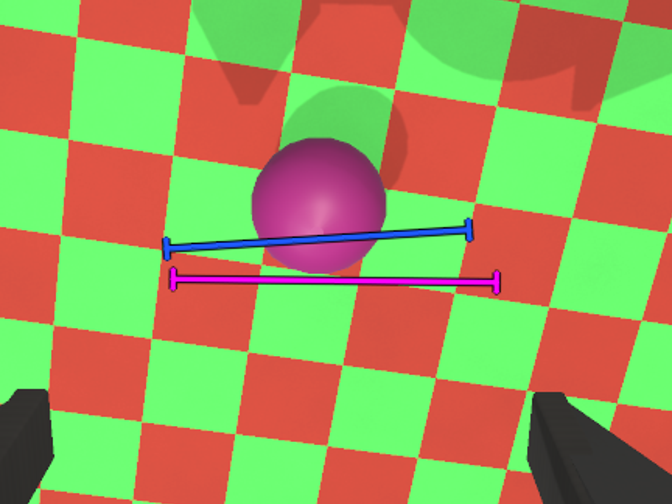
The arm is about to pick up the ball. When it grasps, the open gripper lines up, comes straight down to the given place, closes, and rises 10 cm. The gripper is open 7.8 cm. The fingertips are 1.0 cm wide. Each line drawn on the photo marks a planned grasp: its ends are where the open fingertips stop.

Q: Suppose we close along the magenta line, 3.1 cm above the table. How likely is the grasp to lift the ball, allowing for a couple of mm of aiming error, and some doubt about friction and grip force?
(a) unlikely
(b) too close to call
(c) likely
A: a
